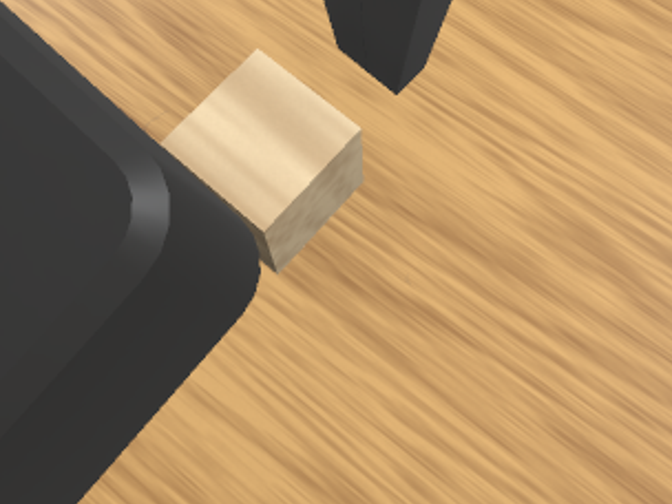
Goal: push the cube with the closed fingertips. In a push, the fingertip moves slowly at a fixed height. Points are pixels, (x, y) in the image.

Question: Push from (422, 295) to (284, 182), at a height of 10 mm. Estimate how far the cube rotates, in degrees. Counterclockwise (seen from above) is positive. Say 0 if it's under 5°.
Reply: 0
